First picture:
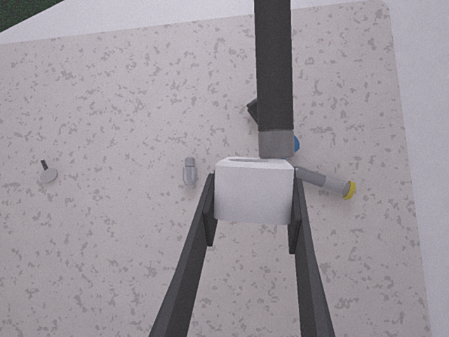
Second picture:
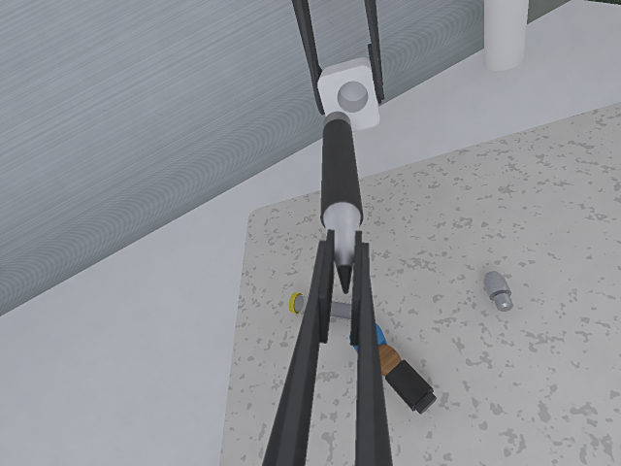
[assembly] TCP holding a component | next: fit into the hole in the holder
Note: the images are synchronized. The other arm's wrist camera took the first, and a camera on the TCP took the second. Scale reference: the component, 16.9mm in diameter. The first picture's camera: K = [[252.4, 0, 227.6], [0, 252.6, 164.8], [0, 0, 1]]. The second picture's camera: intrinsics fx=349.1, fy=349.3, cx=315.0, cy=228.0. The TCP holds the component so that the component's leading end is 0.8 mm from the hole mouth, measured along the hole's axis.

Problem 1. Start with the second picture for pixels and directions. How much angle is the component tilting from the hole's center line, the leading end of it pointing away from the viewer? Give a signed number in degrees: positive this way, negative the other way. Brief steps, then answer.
Leading end at (336, 124)
50 mm back along its center line: (339, 163)
If it were straight, that would be at (330, 162)
The difference has a component of 0.5 px away from the viewer
At about 1.85 px/mm, that's 0.5 / 1.85 = 0.3 mm
Its rear end leans asin(0.3 / 50) = 0° that way
=> 0
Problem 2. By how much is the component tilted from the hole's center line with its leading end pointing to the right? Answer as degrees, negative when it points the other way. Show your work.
Leading end at (336, 124)
50 mm back along its center line: (339, 163)
If it were straight, that would be at (330, 162)
The difference has a component of 9.1 px to the right
At about 2.04 px/mm, that's 9.1 / 2.04 = 4.5 mm
Its rear end leans asin(4.5 / 50) = 5° that way, so its leading end points to the left
=> -5
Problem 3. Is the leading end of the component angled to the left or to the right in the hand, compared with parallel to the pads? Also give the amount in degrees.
Left, 5°
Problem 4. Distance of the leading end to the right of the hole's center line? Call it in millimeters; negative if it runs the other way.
-6.8
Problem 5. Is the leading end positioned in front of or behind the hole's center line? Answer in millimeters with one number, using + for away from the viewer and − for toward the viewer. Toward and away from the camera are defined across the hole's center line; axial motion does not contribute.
16.8
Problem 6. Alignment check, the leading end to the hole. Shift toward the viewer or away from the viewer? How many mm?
Toward, 16.8 mm
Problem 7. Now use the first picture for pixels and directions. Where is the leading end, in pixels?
(276, 158)
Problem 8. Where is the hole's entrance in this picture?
(248, 160)
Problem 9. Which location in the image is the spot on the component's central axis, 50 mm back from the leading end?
(273, 51)
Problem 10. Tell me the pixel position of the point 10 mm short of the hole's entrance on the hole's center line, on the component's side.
(249, 137)
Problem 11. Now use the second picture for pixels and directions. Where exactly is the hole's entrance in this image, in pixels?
(352, 97)
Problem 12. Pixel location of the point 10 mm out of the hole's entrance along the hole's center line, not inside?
(352, 102)
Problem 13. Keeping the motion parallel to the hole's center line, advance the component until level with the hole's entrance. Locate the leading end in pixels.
(337, 124)
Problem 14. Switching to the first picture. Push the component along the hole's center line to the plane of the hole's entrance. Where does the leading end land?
(276, 159)
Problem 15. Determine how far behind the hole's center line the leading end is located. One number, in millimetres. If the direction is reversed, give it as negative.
13.2
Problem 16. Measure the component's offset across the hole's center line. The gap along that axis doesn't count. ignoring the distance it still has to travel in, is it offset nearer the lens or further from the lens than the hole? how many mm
further from the lens, 13.2 mm
